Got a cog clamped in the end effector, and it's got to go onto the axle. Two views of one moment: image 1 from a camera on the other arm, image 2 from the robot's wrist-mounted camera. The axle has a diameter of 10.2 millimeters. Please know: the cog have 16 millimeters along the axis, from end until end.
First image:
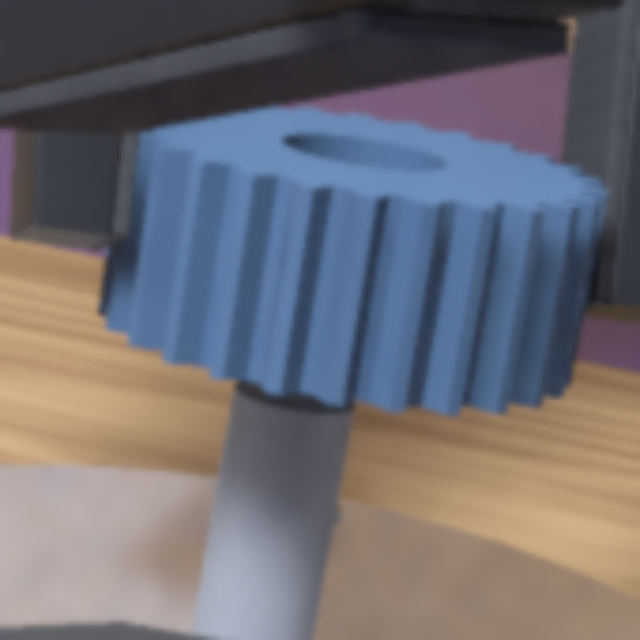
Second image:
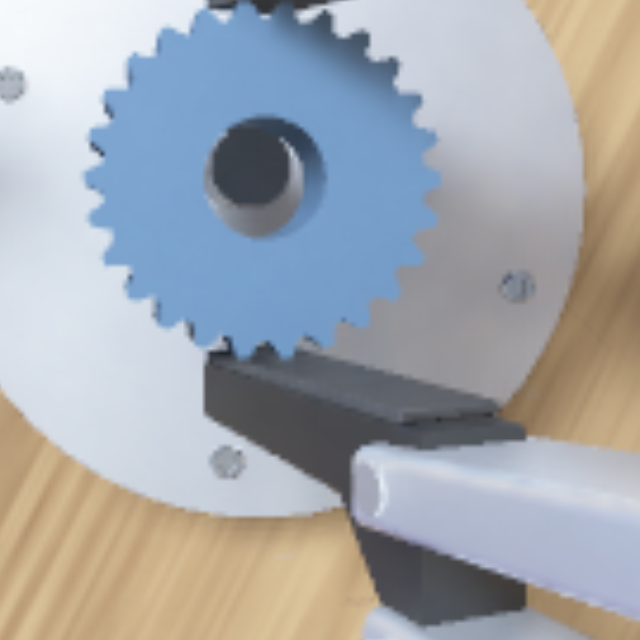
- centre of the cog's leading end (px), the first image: (332, 342)
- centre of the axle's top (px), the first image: (294, 395)
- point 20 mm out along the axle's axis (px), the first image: (335, 160)
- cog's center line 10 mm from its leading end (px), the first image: (351, 224)
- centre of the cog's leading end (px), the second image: (249, 183)
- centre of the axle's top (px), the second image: (251, 166)
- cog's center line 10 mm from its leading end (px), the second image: (258, 179)
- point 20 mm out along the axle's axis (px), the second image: (270, 159)
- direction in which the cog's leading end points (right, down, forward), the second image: [-0.10, 0.04, 0.99]
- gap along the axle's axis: 5.0 mm
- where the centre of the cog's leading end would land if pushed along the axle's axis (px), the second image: (245, 184)
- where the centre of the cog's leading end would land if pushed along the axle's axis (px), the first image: (322, 400)
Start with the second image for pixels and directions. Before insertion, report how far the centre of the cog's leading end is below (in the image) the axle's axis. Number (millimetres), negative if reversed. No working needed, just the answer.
2.2
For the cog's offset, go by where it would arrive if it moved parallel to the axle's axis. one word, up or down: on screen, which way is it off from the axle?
down
